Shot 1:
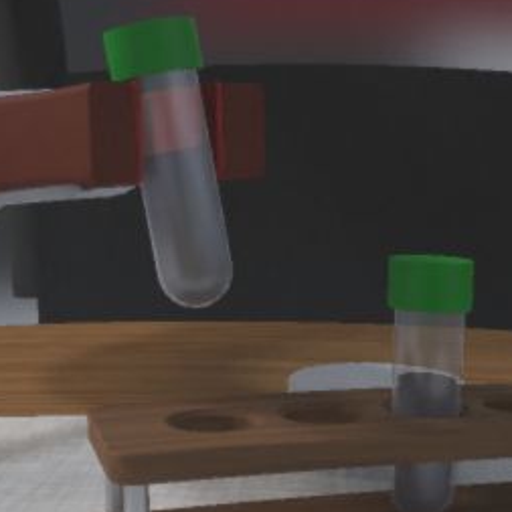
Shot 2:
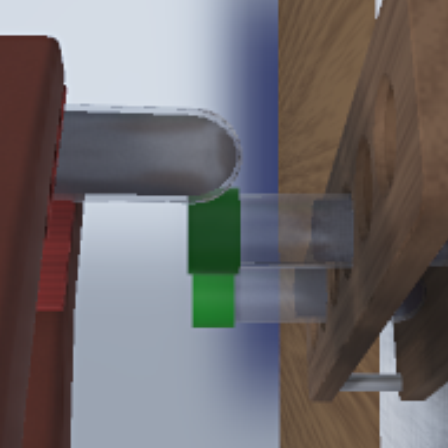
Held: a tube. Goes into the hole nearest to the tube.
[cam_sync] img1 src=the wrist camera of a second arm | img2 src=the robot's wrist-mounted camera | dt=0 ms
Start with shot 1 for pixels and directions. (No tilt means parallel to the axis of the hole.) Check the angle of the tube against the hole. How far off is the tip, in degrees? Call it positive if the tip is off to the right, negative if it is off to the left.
+9°
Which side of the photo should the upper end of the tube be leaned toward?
The right.
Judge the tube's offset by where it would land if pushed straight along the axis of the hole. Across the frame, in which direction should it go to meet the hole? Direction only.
right
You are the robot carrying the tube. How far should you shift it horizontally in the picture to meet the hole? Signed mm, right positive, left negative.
+2 mm
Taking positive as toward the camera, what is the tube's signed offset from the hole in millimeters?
-4 mm
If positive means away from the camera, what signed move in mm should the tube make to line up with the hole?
-4 mm
